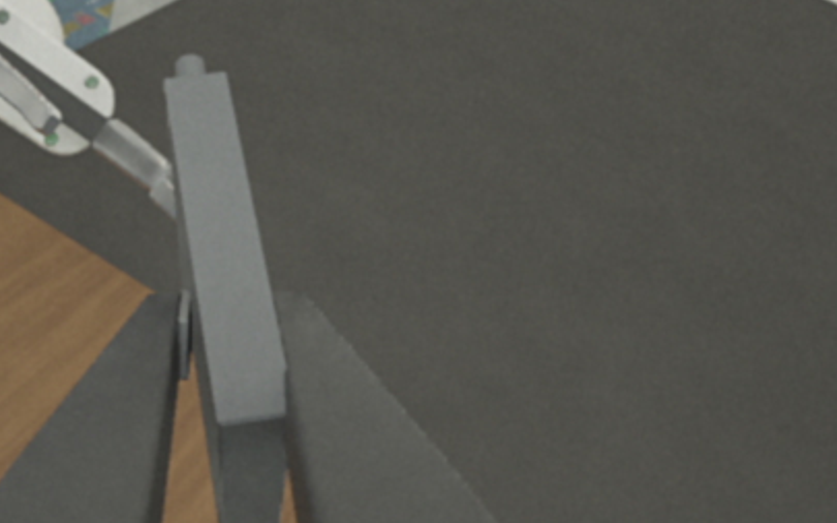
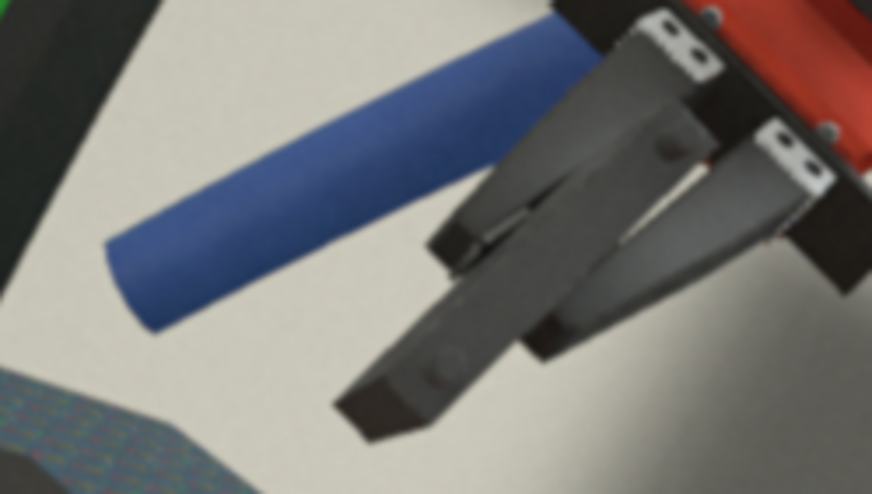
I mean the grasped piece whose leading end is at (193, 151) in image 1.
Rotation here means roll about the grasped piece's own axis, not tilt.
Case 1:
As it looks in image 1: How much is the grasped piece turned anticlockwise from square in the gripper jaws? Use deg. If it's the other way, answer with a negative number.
0
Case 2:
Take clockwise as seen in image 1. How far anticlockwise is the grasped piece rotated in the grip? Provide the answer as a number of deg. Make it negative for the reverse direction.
0
